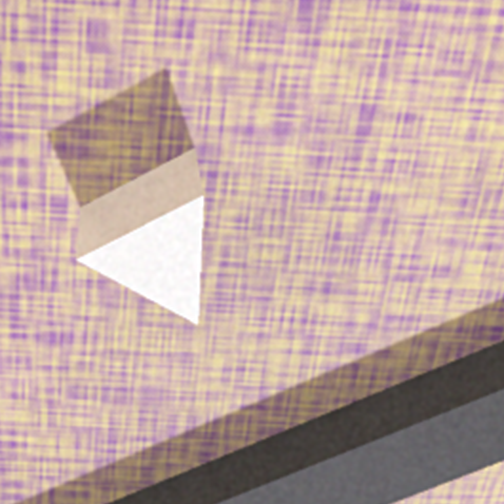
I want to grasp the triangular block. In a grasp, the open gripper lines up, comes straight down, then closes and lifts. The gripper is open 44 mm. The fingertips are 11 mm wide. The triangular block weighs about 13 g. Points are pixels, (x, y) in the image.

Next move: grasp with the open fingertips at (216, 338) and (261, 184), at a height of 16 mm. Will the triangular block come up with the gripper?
No
